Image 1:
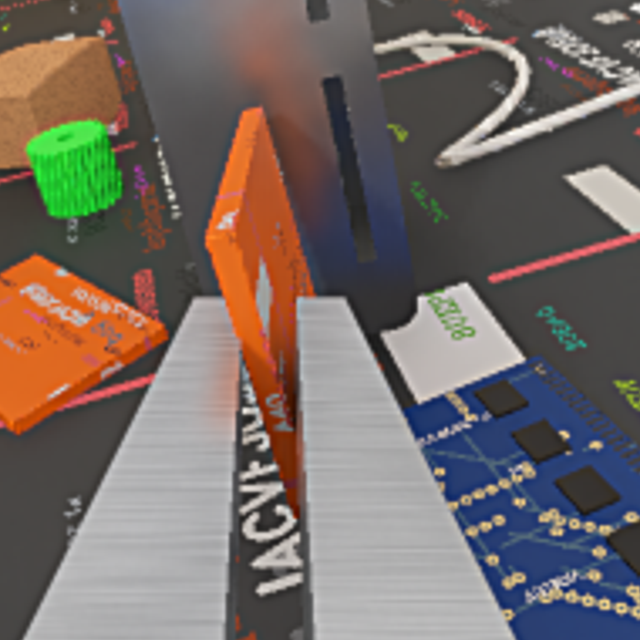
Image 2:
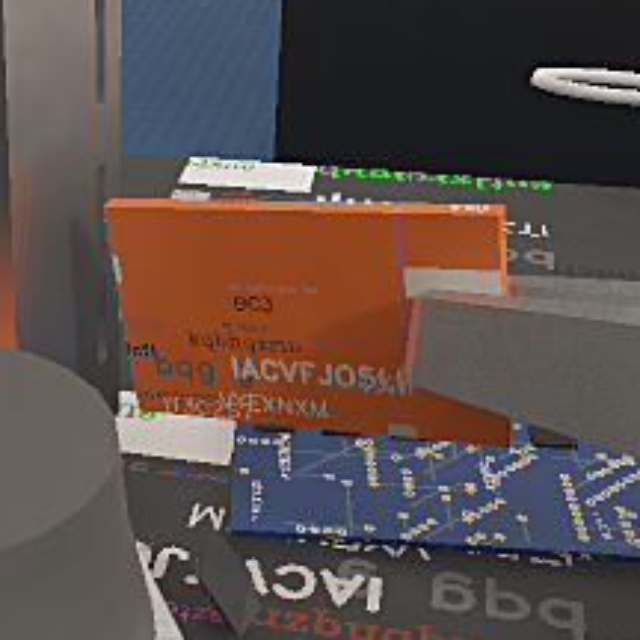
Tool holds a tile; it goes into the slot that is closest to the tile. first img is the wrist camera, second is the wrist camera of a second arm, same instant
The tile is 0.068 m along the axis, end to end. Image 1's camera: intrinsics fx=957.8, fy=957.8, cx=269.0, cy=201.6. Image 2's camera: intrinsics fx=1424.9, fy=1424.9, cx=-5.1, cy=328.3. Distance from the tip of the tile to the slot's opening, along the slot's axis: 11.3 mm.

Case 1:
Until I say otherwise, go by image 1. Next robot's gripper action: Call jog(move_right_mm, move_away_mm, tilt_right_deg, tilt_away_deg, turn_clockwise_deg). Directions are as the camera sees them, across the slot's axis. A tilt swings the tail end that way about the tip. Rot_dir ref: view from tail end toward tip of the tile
jog(14.5, -1.2, 2, 8, 3)

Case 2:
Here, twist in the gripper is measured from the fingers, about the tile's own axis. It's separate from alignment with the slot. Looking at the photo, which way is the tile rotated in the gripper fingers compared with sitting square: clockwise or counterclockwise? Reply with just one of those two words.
counterclockwise
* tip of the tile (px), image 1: (281, 211)
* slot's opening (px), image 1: (350, 173)
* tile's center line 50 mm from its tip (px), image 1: (271, 323)
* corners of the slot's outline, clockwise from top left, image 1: (320, 79), (341, 74), (376, 259), (358, 263)
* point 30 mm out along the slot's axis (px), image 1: (363, 245)
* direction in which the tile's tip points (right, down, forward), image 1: [0.04, -0.32, 0.95]
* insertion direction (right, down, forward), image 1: [0.00, -0.45, 0.89]
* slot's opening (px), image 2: (101, 267)
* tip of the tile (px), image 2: (125, 307)
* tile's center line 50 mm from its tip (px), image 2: (395, 323)
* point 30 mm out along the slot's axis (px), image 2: (247, 294)
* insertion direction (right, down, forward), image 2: [-0.88, -0.19, 0.43]
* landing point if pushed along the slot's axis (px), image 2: (69, 296)
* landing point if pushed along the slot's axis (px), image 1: (280, 185)

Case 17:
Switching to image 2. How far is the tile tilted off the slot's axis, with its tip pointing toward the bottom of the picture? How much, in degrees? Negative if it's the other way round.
+7.0
